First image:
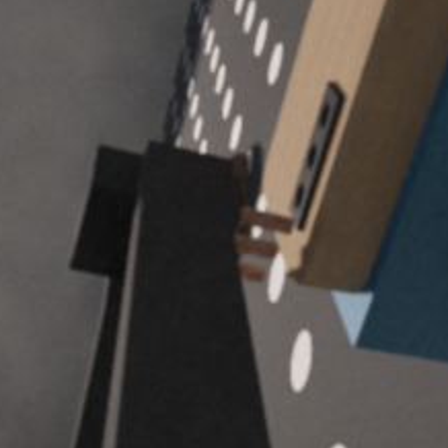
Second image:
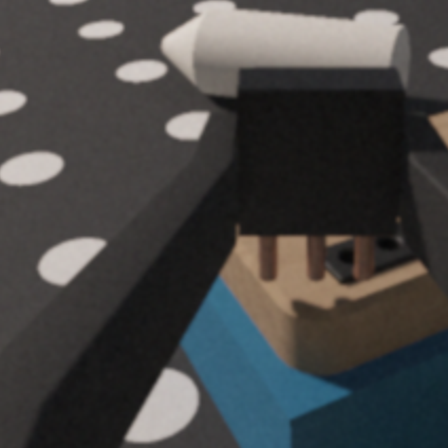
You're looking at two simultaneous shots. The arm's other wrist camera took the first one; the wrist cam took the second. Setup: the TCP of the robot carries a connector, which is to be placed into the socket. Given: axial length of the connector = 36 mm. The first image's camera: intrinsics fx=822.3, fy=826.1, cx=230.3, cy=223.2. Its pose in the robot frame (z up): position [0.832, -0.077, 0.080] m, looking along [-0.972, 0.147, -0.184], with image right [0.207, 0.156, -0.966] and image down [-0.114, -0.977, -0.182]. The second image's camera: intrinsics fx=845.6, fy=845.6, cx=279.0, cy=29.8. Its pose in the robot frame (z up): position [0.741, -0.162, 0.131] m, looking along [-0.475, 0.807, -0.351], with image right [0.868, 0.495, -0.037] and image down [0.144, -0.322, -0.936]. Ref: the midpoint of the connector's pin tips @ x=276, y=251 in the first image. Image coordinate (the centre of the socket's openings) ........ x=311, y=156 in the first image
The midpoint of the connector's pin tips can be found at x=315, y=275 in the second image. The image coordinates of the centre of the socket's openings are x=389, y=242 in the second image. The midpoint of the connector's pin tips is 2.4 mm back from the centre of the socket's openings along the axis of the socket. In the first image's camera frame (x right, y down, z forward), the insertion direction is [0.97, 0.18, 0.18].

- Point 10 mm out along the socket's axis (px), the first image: x=258, y=145
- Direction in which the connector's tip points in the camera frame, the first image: [0.96, 0.21, 0.21]
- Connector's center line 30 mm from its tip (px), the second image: x=318, y=113
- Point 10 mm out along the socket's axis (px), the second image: x=389, y=194
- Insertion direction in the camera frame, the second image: [0.04, 0.94, 0.35]
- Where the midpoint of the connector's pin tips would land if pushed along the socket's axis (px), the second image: x=316, y=288
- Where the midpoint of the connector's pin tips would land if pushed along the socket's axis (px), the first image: x=288, y=254
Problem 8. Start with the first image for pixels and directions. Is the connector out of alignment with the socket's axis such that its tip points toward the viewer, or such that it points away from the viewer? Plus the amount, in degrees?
Away, 1°
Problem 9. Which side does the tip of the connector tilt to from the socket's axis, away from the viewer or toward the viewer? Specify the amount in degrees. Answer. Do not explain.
Away, 1°
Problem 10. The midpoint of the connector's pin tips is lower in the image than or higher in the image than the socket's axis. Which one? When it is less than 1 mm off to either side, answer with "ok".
Lower
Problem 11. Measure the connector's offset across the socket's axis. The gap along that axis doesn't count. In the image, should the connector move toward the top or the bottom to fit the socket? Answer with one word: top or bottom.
top
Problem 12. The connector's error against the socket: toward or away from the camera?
Away
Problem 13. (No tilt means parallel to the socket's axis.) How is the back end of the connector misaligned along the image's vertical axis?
Tilted up
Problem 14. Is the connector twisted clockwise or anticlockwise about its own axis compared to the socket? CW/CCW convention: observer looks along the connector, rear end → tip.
Clockwise
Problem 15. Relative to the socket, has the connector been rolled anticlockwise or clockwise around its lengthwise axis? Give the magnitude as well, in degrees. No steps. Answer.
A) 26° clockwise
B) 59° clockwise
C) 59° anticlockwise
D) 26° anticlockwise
A
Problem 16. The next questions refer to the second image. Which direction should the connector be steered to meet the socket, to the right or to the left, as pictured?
It should be steered to the right.
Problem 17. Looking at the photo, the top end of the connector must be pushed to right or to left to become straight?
left
